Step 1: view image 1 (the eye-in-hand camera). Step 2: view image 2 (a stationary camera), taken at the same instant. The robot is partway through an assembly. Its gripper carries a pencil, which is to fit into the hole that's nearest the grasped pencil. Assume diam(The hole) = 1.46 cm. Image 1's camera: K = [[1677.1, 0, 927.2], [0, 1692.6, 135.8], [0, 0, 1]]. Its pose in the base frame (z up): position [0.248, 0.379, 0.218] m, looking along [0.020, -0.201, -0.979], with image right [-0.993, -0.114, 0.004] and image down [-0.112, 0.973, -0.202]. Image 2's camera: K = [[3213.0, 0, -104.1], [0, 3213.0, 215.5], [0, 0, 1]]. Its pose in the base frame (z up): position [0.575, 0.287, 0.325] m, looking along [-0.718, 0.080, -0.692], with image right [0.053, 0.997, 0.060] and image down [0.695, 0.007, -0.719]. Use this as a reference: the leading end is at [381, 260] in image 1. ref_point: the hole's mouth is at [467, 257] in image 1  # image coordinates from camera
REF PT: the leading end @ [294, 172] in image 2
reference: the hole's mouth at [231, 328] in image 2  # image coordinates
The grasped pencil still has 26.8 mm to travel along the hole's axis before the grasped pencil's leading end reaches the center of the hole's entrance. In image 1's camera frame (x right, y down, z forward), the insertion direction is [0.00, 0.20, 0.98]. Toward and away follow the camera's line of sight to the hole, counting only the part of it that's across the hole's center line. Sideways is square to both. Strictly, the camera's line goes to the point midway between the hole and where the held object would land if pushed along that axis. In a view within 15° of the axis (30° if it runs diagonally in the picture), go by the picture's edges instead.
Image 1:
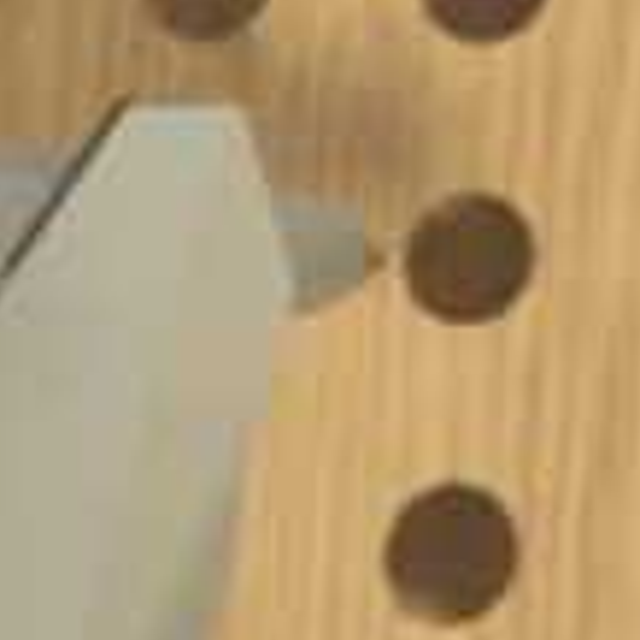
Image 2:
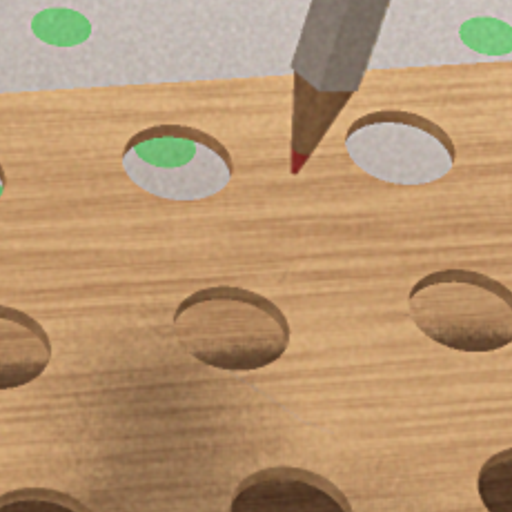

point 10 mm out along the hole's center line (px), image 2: [242, 271]
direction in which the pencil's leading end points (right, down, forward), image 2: [-0.16, 0.73, 0.67]

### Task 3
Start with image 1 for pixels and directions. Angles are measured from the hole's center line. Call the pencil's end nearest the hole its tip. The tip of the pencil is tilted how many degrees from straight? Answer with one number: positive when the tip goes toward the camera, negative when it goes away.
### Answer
-3°
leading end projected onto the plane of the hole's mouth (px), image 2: [262, 328]
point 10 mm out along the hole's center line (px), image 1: [441, 244]
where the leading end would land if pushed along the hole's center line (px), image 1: [460, 293]
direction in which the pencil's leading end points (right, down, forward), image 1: [-0.01, 0.10, 1.00]

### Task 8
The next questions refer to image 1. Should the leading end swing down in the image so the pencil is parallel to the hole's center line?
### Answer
yes

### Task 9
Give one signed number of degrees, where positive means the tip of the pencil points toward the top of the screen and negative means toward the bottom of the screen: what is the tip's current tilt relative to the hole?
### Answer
5

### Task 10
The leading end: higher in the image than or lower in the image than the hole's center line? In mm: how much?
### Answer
3.8 mm lower
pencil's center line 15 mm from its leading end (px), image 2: [325, 77]
